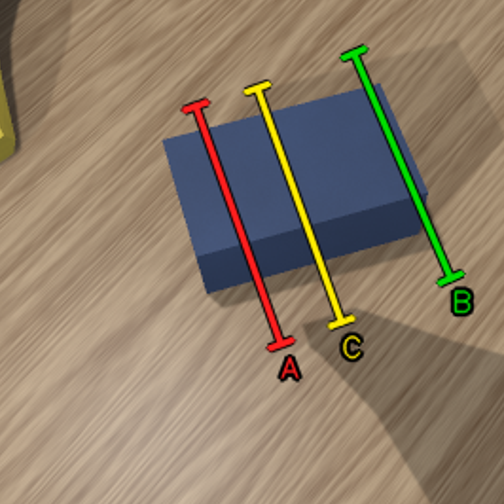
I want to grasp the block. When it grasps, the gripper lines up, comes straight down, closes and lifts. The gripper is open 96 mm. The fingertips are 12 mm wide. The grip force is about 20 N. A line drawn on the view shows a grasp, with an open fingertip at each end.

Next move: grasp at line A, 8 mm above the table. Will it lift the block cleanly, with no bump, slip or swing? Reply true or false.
true
